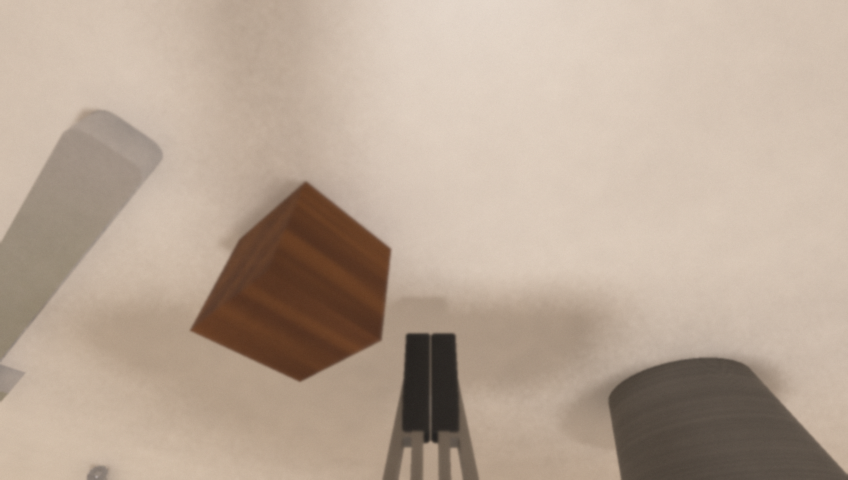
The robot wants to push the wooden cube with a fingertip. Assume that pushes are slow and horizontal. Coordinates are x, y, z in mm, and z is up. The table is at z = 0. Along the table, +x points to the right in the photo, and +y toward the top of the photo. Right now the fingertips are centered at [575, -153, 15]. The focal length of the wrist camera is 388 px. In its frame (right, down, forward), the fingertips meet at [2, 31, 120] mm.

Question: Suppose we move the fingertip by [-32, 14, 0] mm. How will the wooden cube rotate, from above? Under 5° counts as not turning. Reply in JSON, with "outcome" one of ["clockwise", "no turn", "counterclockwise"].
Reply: {"outcome": "clockwise"}
